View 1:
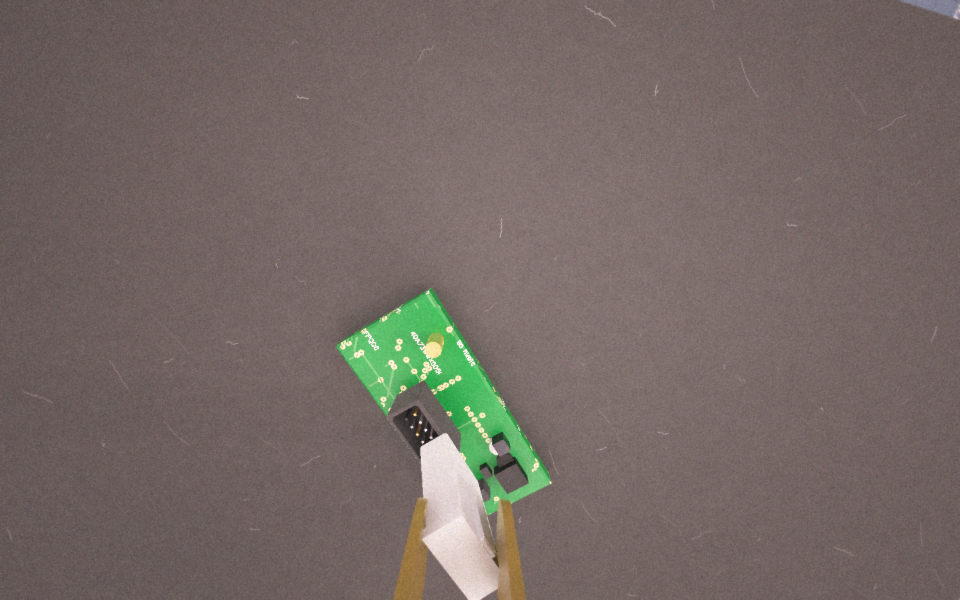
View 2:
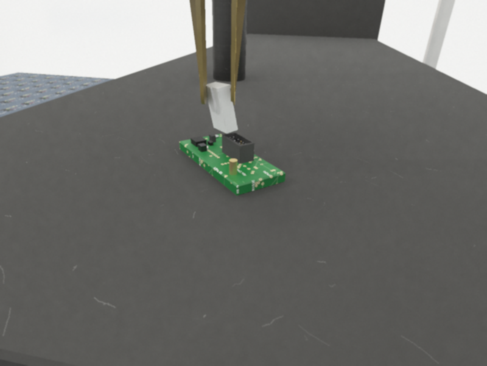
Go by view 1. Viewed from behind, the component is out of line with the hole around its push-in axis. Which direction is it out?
Clockwise

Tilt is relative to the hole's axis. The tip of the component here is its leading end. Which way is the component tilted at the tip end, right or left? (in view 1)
Left

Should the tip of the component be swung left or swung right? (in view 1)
It should be swung right.

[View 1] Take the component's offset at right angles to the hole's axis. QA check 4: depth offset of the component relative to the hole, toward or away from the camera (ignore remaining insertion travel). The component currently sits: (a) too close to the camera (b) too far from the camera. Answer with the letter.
b

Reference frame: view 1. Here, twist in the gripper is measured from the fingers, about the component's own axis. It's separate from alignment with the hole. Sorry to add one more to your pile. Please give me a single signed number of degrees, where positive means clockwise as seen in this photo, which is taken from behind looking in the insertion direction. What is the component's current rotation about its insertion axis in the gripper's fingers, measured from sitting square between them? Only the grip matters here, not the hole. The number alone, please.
-29.0

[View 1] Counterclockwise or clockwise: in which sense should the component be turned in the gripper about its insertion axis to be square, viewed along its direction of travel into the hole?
Clockwise

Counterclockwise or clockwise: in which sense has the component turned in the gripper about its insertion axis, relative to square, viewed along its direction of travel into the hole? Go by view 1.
Counterclockwise

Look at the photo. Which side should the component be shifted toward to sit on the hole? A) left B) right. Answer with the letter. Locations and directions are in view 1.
A
